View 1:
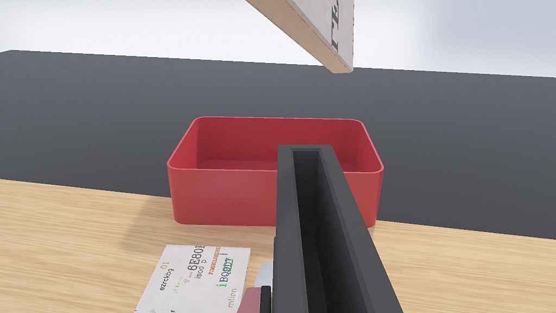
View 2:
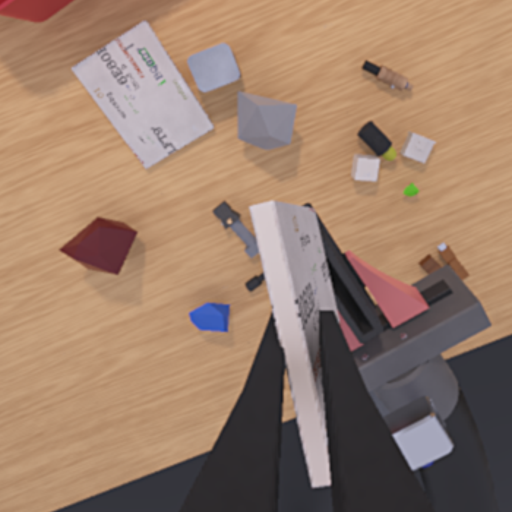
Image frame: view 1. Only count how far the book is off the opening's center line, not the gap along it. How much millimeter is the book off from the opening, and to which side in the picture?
2.2 mm to the left

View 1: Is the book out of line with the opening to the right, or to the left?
left

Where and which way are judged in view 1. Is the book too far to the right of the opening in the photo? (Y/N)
N

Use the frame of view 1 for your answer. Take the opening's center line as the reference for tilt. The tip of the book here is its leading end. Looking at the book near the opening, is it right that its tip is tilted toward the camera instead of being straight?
Yes

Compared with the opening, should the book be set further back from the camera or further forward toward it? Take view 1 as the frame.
Further forward

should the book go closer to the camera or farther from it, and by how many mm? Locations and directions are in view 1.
closer to the camera, 18.6 mm
